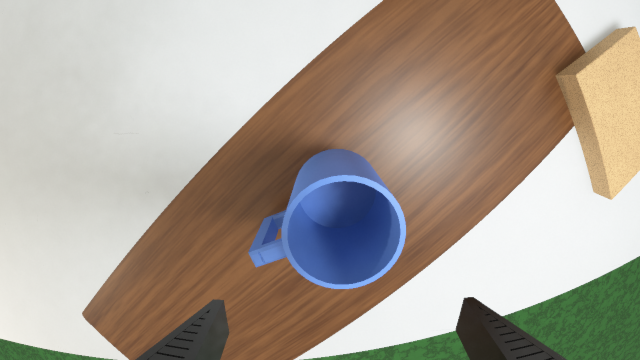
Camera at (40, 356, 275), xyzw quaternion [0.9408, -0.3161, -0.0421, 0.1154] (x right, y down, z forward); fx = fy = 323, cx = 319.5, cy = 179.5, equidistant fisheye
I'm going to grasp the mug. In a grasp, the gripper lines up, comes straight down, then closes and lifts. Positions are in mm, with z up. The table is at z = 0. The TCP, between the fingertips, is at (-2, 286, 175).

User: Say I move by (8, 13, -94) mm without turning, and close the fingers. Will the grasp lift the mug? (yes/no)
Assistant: yes

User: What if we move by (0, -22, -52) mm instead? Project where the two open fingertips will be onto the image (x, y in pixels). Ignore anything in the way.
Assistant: (277, 285) and (442, 282)

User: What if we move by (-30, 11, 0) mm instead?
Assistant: (164, 325) and (385, 337)

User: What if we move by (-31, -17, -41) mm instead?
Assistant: (227, 315) and (396, 318)

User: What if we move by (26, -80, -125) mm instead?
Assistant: (361, 268) and (469, 263)

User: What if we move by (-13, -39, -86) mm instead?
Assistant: (285, 284) and (422, 282)

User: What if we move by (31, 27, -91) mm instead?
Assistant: (273, 168) and (425, 169)

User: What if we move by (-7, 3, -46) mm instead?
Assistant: (235, 265) and (415, 266)

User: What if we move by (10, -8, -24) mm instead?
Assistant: (265, 287) and (464, 282)
